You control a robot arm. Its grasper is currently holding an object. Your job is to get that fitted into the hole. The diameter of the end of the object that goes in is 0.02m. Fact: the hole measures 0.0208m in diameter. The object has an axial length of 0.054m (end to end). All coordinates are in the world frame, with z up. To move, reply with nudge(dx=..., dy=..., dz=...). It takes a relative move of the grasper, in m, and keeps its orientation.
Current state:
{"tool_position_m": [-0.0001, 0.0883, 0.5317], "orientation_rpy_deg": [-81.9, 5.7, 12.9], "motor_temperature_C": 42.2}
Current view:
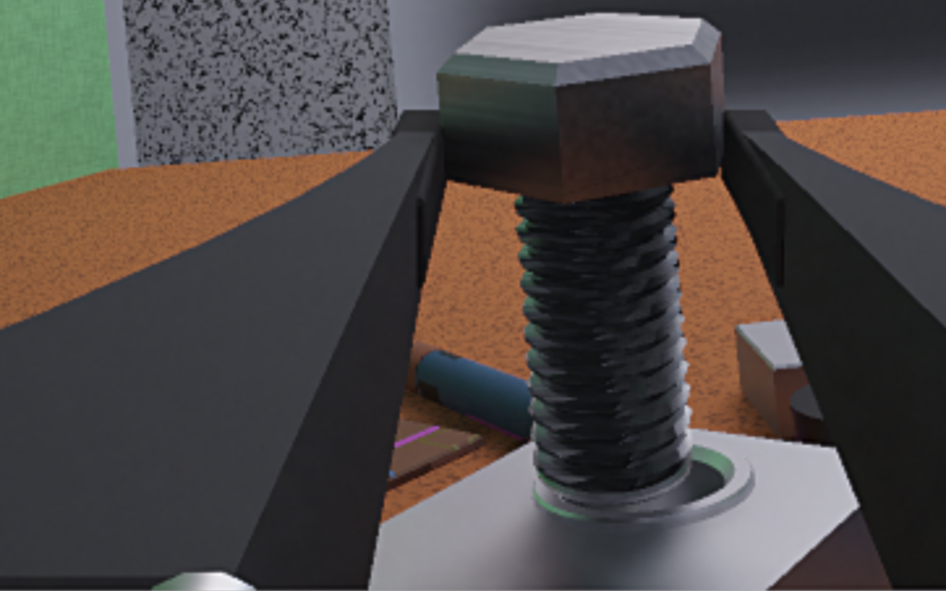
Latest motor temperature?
42.2 C
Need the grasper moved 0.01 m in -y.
nudge(dx=0.0000, dy=-0.0100, dz=0.0000)
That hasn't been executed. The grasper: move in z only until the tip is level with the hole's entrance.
nudge(dx=0.0000, dy=0.0000, dz=-0.0033)
